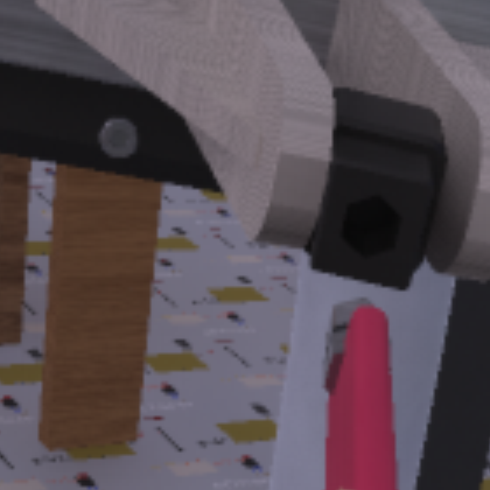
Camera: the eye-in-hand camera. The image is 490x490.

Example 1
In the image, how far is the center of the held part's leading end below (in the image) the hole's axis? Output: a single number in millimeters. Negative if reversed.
1.0

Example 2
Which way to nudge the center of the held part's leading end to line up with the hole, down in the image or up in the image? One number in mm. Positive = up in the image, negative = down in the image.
1.0

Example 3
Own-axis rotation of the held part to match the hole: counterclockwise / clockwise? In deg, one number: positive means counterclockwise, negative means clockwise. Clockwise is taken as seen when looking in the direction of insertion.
2

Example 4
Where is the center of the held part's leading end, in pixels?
(356, 326)

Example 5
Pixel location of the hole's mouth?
(371, 226)

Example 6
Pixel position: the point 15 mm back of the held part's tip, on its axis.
(357, 397)

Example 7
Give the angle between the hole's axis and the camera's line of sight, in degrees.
14

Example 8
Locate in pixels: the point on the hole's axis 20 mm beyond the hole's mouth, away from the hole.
(371, 295)

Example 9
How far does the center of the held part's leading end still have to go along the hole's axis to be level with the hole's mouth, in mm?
Unclear when looking along the axis: probably 16 to 32 mm. A look from the side would help.

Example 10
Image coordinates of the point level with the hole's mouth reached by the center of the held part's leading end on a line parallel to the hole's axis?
(358, 238)
